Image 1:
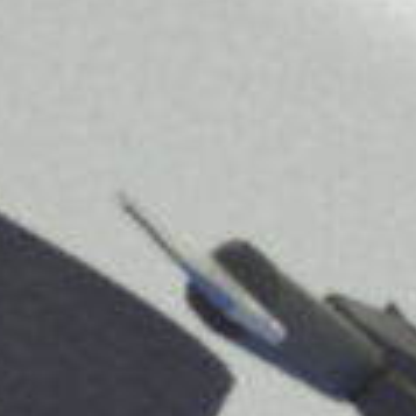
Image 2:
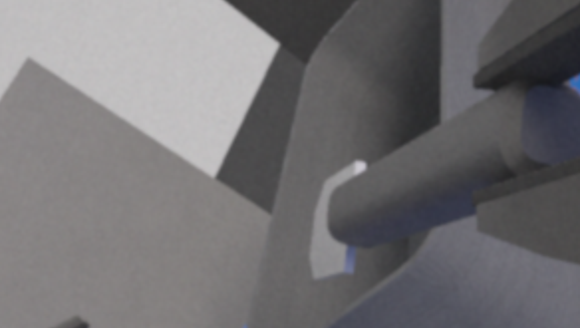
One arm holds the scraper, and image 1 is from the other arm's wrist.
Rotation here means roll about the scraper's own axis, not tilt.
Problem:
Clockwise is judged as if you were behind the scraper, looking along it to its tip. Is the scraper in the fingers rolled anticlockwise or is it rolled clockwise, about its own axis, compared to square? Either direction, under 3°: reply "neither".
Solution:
clockwise

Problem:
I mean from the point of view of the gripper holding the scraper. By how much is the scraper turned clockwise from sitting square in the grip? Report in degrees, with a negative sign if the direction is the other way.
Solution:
7

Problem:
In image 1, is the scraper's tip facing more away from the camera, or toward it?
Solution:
toward
